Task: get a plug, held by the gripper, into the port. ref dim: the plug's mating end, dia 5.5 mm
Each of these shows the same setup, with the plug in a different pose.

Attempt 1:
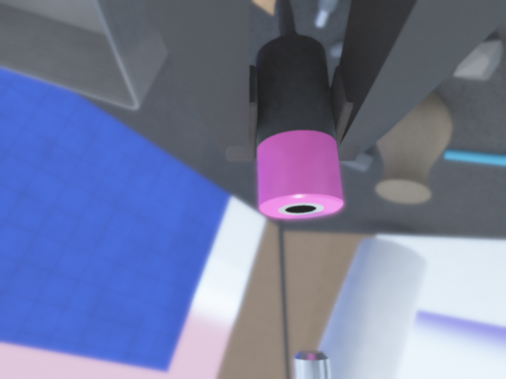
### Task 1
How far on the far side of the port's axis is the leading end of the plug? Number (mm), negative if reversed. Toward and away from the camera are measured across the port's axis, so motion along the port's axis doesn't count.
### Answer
0.0

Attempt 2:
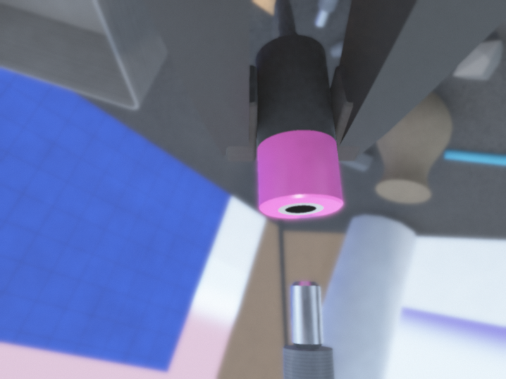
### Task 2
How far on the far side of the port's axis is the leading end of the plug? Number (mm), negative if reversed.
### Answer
5.1

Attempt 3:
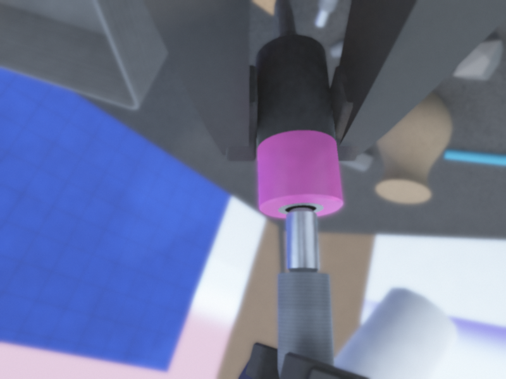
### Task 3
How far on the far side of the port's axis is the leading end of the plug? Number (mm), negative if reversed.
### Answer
-1.2

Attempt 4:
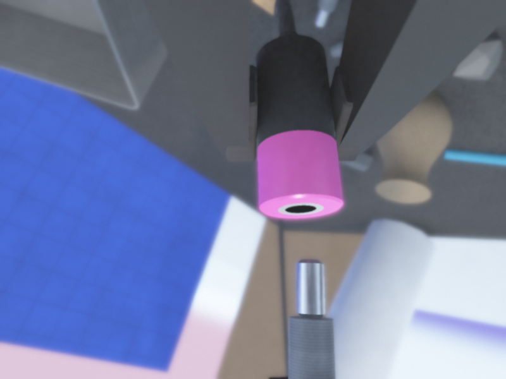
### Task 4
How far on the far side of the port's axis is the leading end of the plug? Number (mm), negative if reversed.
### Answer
10.5

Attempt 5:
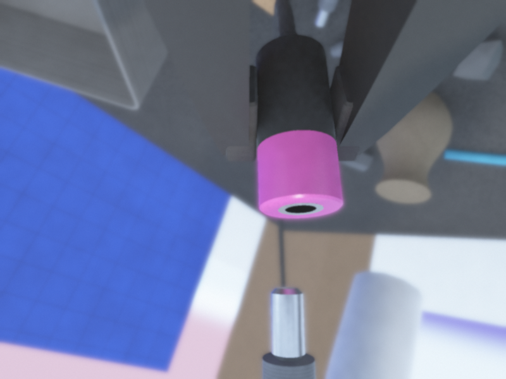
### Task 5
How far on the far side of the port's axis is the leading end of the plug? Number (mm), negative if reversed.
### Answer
0.1
